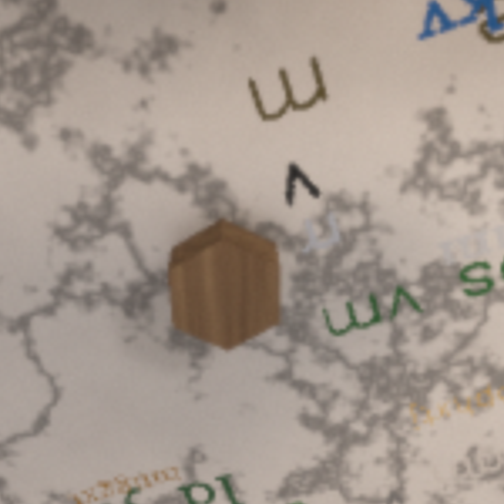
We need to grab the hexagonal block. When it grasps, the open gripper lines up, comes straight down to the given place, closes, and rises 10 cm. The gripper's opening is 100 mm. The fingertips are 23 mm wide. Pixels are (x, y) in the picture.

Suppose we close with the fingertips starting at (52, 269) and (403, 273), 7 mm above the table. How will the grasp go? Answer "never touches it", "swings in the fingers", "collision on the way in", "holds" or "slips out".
holds
